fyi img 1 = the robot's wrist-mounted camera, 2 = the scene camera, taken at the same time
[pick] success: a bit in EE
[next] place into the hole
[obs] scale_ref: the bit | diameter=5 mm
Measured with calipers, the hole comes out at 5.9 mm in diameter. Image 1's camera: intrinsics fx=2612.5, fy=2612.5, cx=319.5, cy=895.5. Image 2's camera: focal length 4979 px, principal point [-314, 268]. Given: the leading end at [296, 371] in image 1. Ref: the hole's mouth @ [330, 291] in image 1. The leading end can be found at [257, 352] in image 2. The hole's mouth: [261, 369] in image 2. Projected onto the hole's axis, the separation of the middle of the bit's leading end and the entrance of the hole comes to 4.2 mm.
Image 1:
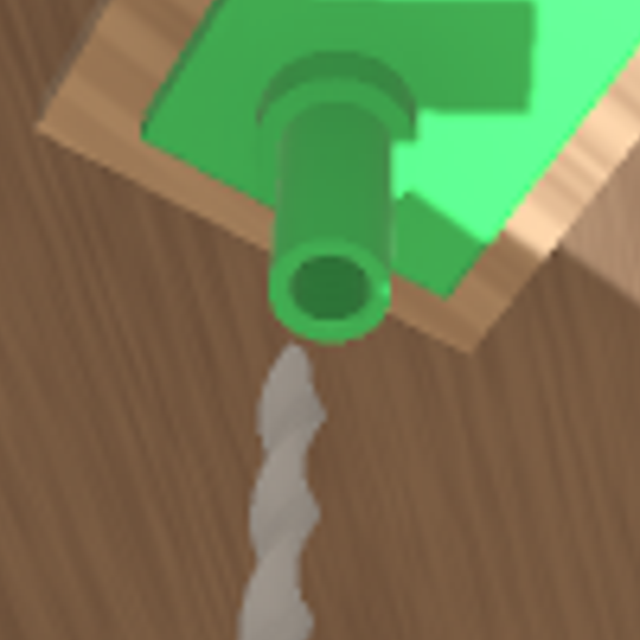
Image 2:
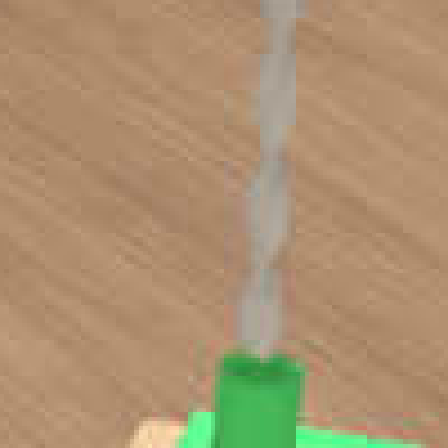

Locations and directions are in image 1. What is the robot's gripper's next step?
Tilt the bit's tail end 3.5 degrees away from the camera, pivoting on its leading end. Shift the bit 2 mm right and 4 mm toward the camera. Then guide it straight in.
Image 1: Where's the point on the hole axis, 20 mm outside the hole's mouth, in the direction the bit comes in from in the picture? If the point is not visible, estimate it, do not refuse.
[322, 458]
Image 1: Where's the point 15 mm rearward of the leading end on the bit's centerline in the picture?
[287, 488]
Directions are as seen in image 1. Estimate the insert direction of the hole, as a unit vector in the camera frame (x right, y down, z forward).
[0.03, -0.74, 0.67]
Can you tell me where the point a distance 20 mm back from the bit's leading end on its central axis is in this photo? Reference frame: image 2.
[269, 177]
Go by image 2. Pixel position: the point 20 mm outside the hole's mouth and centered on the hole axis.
[278, 200]
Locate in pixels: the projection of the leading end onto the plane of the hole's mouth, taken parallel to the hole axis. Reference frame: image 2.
[253, 387]
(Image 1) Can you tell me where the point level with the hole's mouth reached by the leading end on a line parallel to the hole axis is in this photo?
[297, 338]
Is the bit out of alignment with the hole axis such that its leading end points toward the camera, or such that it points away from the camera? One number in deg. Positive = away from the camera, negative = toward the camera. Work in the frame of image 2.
-3.1
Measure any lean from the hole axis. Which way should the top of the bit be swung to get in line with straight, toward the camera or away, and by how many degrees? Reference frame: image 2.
Toward the camera, 3.1°
